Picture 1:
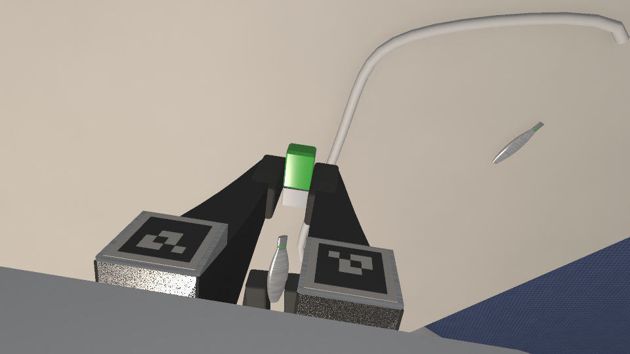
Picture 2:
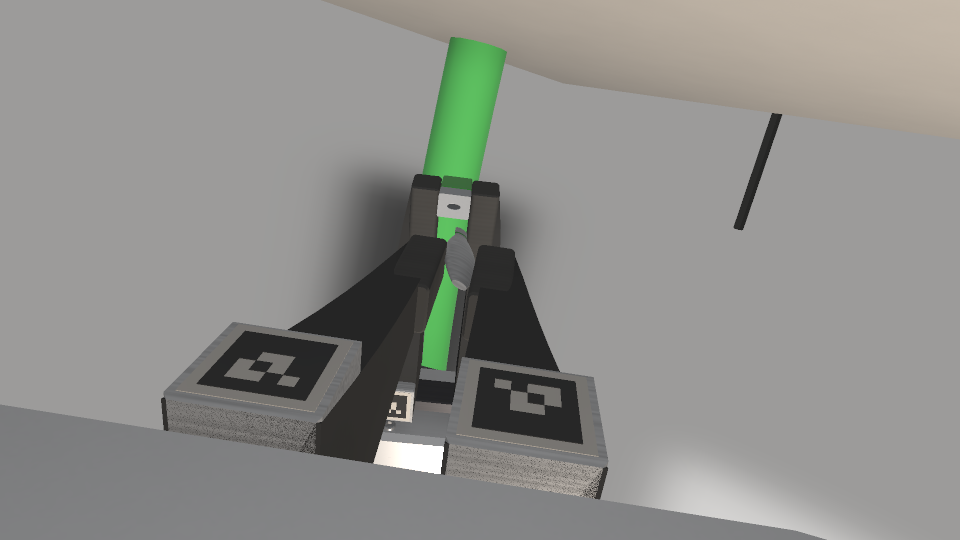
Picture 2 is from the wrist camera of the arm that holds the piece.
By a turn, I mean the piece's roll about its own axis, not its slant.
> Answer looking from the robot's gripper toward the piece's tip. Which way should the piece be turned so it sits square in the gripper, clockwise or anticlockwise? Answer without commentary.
Anticlockwise

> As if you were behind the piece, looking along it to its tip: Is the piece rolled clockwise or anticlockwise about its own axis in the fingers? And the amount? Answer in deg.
Clockwise, 28°

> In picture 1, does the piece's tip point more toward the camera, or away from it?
Toward

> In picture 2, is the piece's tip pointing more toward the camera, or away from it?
Away
